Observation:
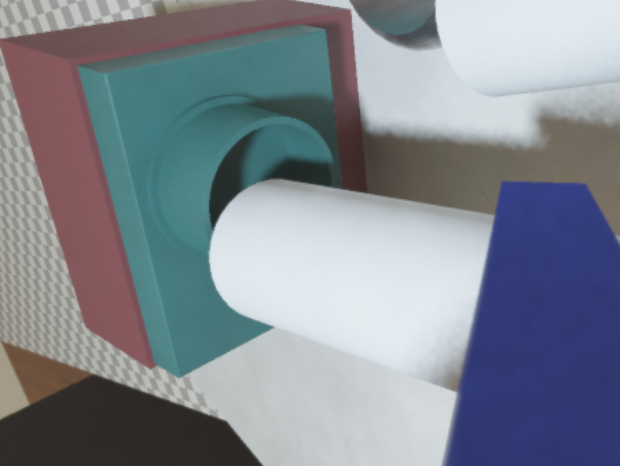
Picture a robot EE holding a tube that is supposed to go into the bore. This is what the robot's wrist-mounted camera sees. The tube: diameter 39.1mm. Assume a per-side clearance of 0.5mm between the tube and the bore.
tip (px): [275, 250]
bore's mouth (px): [274, 196]
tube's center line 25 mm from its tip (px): [334, 265]
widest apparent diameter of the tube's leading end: 142 px
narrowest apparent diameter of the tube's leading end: 120 px
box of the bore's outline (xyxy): [209, 124, 331, 266]
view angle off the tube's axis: 36°
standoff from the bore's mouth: 3.9 mm
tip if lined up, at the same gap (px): [283, 200]
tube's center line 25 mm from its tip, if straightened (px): [337, 277]
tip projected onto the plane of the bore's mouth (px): [266, 246]
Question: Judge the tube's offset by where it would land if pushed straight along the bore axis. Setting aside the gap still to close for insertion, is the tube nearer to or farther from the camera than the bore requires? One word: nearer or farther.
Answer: farther
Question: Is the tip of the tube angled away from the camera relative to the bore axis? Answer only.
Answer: yes
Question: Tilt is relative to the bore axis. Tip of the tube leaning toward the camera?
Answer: No
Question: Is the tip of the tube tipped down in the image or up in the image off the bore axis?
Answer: down
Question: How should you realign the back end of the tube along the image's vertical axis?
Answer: Tilt it down
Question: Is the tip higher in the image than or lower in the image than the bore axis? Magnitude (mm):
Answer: 13.5 mm lower
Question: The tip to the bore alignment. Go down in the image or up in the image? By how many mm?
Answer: 13.5 mm up
